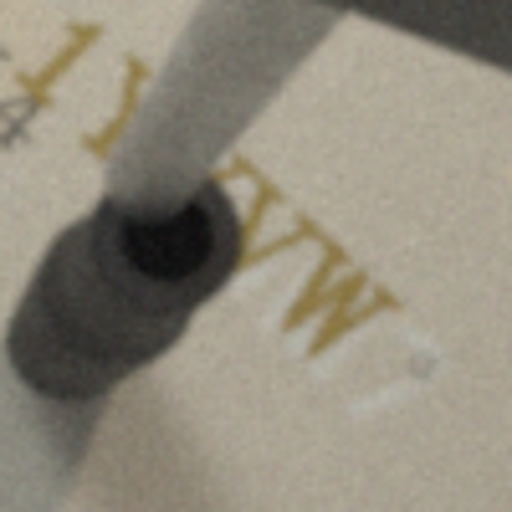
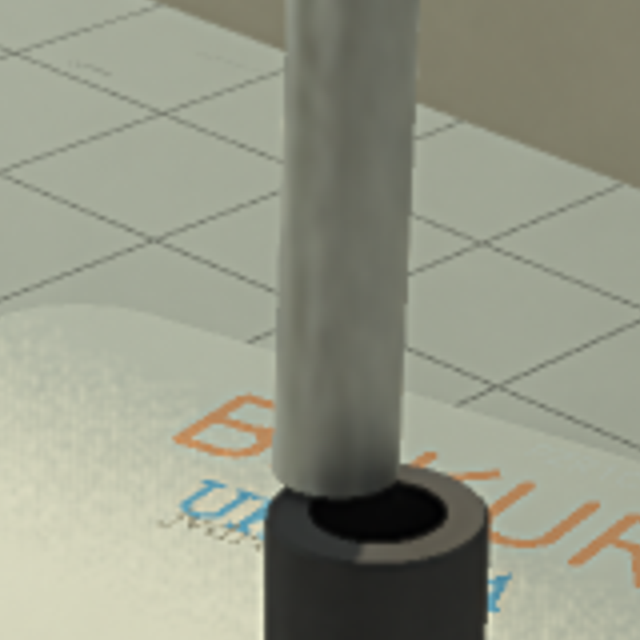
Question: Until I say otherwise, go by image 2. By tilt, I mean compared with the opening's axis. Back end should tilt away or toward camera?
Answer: toward

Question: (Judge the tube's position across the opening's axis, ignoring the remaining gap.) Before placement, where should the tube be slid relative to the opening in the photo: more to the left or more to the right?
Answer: It should be slid more to the right.

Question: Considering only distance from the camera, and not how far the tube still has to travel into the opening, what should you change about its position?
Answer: Move it closer to the camera

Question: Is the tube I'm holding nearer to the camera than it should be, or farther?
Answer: It's farther than it should be.
